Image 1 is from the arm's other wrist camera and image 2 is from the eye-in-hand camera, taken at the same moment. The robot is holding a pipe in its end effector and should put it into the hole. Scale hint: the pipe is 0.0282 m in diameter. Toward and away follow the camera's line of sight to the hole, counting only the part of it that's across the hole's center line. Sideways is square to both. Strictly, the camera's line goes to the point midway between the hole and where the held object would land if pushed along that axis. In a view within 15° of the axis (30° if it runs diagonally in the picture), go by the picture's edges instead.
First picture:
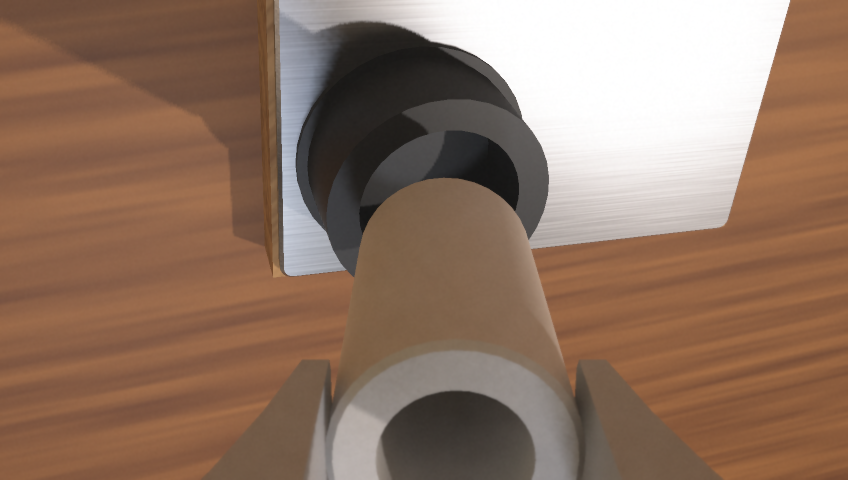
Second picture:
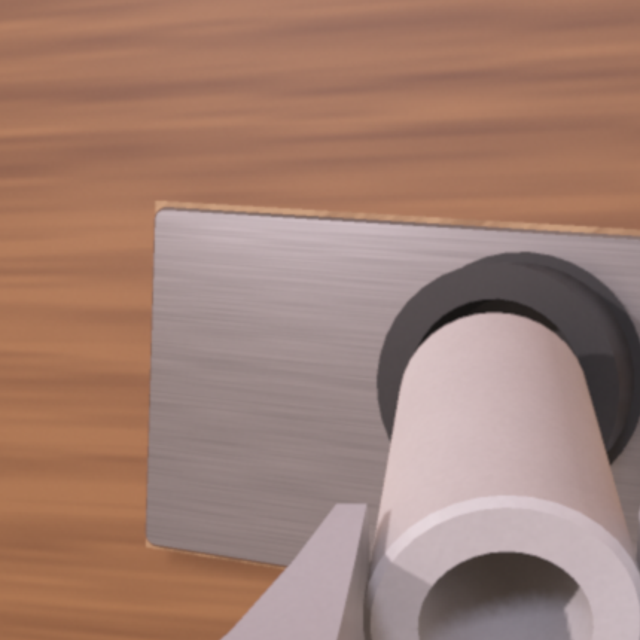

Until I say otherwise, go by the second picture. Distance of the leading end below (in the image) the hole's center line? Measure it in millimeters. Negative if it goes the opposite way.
+2.0

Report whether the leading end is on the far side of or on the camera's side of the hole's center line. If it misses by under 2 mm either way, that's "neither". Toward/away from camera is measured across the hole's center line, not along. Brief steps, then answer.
The second picture: leading end at (493, 403), hole at (493, 388)
The first picture: leading end at (444, 259), hole at (440, 205)
Let g be the gap along the axis, d the offset away from the second picture's camera, and s the offset downward in the second picture
s ≈ 2.0 mm
In the second picture it looks 0.9 mm out along the axis: 0.28 g + 0.96 d - 0.02 s = 0.9
In the first picture it looks 8.1 mm out along the axis: 0.6 g - 0.01 d - 0.8 s = 8.1
Solving: g = 16.1 mm, d = -3.7 mm
So: Camera's side

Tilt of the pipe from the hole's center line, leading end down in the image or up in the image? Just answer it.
Up

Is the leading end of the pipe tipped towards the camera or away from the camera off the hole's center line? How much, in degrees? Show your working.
Leading end at (493, 403)
50 mm back along its center line: (503, 580)
If it were straight, that would be at (369, 463)
The difference has a component of 59.8 px towards the camera
At about 8.82 px/mm, that's 59.8 / 8.82 = 6.8 mm
Its rear end leans asin(6.8 / 50) = 8° that way, so its leading end points away from the camera
So: 8° away
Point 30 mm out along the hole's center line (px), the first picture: (497, 306)
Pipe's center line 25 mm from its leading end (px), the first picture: (448, 325)
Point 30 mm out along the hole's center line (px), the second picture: (437, 413)
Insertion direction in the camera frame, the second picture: [0.28, -0.10, 0.95]
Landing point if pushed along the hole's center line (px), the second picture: (519, 390)
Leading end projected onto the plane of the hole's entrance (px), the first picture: (417, 208)

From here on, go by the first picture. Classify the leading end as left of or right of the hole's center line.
Left

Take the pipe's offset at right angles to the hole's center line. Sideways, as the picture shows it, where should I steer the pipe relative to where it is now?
Further right
